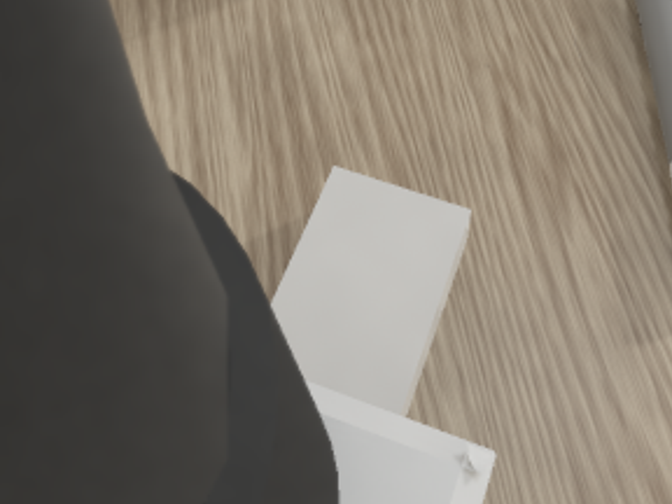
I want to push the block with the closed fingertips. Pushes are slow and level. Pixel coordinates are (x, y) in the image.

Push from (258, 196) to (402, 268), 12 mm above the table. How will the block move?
It slides, and turns clockwise by about 45° (seen from above).
